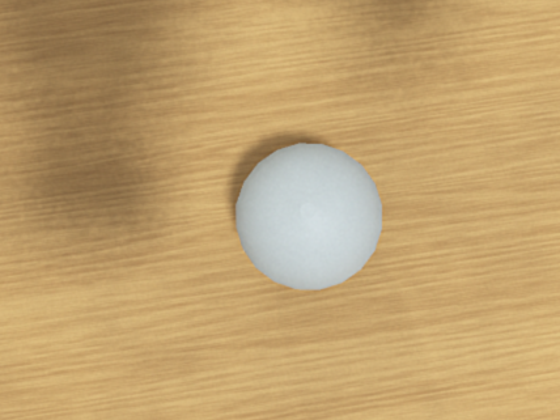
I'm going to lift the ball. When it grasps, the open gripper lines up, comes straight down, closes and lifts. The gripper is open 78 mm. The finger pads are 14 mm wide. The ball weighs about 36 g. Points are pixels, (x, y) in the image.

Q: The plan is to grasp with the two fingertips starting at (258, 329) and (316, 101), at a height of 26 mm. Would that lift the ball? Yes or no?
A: Yes
